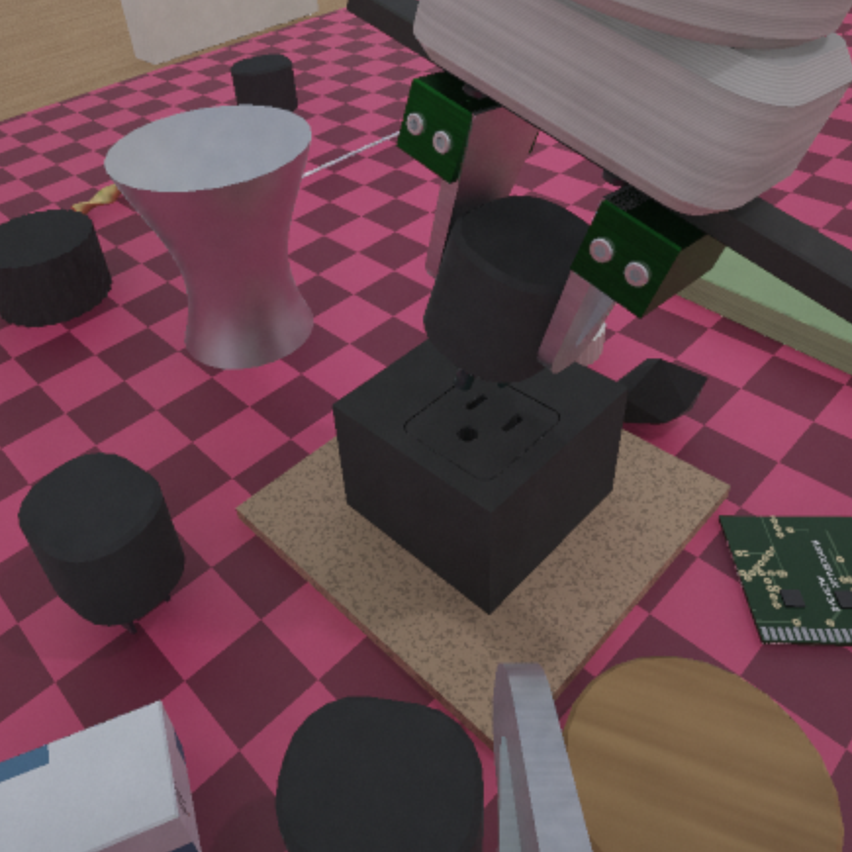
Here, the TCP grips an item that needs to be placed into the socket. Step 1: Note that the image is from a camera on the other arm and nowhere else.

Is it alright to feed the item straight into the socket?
No. Swing the item's tail end 16 degrees left and 4 degrees to the far side, pivoting on its tip. Move the item 1.5 mm right and 3.3 mm to the near side. Then slide it straight in.
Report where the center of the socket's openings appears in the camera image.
[481, 421]
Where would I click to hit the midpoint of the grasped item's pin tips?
[476, 376]
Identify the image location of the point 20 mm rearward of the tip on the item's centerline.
[499, 321]
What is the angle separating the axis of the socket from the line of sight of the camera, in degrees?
46
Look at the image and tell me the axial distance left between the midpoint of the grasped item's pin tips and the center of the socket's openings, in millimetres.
13.4
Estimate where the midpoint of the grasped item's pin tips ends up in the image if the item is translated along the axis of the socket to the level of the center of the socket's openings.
[476, 413]
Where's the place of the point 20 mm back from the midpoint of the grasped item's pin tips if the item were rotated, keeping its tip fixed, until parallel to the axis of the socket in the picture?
[476, 315]
